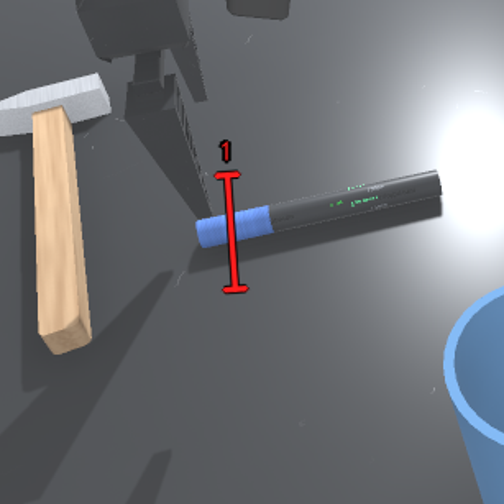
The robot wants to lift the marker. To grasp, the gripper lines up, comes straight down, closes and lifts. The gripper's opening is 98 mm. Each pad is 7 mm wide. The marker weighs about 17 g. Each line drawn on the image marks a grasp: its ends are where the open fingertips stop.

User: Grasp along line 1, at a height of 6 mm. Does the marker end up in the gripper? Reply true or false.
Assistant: true
